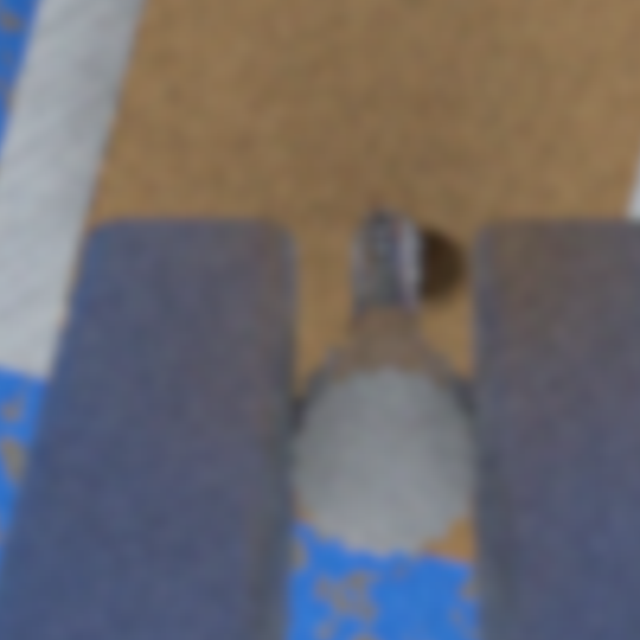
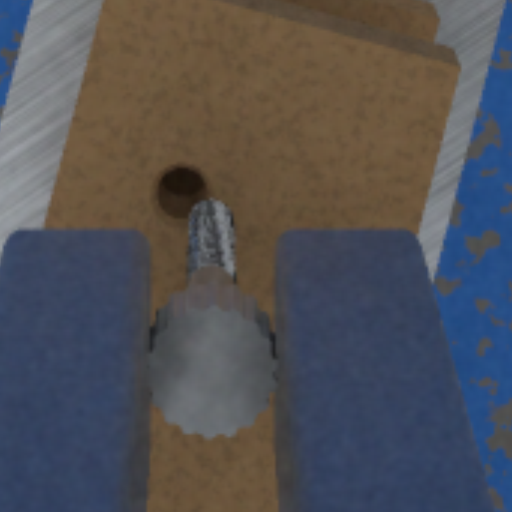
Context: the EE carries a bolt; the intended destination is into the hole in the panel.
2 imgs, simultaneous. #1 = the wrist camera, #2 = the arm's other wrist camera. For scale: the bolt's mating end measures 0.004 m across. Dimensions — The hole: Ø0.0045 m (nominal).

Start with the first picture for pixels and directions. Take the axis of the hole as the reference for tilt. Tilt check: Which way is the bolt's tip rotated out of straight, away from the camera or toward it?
The tip is rotated 2° away from the camera.

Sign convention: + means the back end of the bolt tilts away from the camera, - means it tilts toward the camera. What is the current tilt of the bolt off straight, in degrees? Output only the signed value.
-2

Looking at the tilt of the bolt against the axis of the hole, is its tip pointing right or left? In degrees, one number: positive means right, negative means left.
1

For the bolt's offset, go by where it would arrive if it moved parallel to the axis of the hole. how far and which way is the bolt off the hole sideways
3 mm left

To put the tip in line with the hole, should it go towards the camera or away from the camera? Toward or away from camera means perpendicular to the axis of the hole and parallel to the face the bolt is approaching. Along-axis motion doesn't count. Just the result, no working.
away
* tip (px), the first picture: (385, 239)
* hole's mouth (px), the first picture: (427, 270)
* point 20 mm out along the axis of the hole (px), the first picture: (439, 454)
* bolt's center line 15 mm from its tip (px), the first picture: (385, 359)
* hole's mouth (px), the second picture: (181, 195)
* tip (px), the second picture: (211, 220)
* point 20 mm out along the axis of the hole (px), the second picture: (174, 295)
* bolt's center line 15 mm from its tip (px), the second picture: (211, 302)
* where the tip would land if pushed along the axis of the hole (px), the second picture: (211, 219)
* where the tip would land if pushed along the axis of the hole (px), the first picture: (385, 237)

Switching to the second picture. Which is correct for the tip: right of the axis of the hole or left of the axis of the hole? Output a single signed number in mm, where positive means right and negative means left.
3
